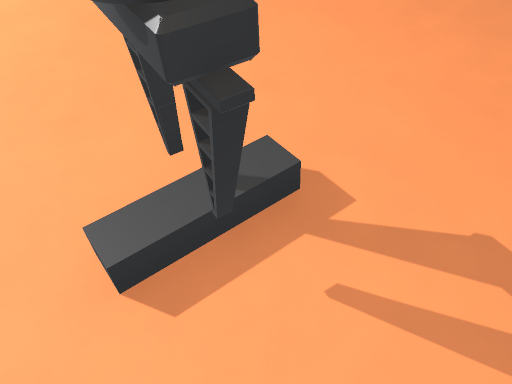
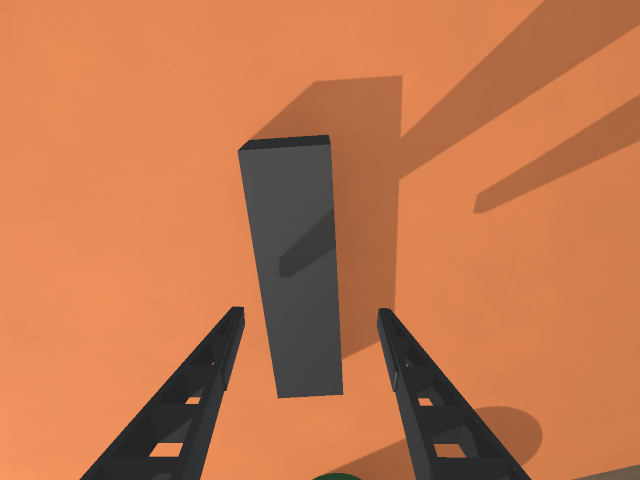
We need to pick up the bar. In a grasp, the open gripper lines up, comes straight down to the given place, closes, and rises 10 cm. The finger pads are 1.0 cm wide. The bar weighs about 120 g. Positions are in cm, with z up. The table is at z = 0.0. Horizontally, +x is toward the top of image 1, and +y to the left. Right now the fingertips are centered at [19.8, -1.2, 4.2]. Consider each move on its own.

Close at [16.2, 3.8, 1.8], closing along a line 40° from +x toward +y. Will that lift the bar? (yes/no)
yes

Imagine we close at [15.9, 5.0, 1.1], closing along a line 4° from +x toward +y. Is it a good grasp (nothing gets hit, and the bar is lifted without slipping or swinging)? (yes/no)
no

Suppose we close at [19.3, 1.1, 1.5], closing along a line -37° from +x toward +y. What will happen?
A finger hits the bar on the way in.
